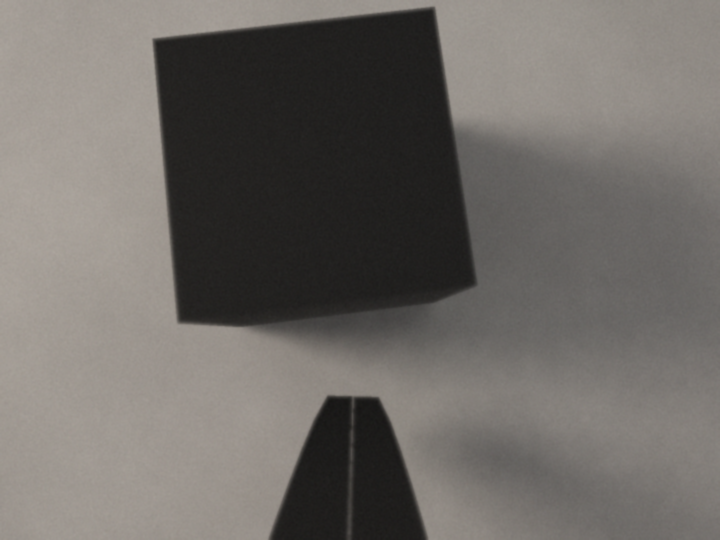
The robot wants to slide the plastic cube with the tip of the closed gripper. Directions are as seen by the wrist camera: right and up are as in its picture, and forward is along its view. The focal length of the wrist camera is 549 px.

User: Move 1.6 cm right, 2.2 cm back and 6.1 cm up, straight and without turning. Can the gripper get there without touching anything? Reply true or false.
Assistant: false

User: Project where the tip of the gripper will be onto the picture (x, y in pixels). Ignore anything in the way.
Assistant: (437, 121)

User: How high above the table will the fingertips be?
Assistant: 4.4 cm
